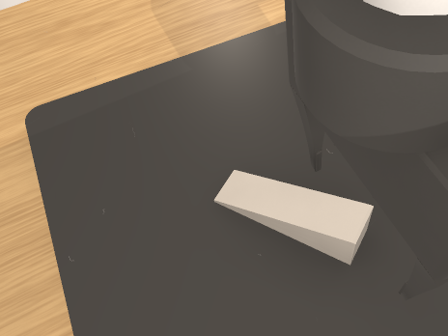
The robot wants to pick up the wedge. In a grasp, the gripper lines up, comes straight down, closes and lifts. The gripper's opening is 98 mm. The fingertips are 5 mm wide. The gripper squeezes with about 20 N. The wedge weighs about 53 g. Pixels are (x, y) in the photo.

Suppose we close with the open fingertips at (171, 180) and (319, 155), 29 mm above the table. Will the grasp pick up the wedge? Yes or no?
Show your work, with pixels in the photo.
Way in: clear.
Between the pads: nothing. They close 16 mm short of it.
Answer: No
